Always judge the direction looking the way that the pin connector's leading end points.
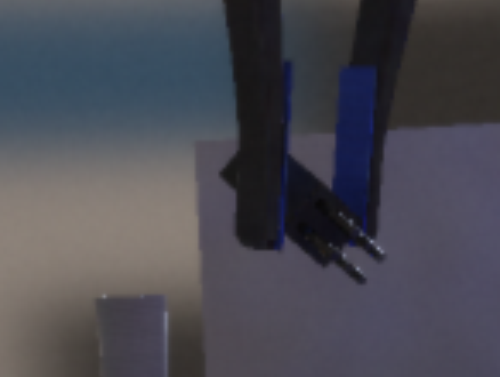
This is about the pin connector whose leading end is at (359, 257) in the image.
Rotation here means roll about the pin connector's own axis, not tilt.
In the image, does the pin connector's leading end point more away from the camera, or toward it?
toward

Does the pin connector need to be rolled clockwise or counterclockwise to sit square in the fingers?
clockwise
